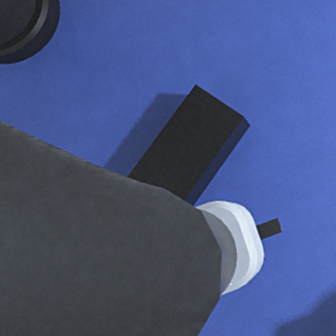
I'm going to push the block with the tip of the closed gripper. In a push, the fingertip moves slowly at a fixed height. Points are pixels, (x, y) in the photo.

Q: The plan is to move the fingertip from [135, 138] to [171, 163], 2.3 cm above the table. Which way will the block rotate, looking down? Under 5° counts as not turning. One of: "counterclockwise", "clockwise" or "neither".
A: counterclockwise

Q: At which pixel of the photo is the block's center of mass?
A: [190, 152]

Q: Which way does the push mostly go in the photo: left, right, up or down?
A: right
